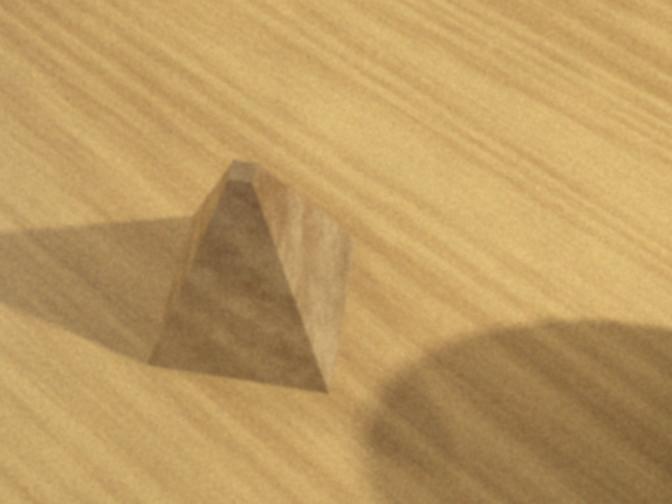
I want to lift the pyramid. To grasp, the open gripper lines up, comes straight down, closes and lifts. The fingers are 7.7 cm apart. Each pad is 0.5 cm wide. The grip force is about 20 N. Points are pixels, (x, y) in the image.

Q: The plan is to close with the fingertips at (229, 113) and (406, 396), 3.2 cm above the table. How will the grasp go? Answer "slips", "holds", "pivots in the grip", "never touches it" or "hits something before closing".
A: slips
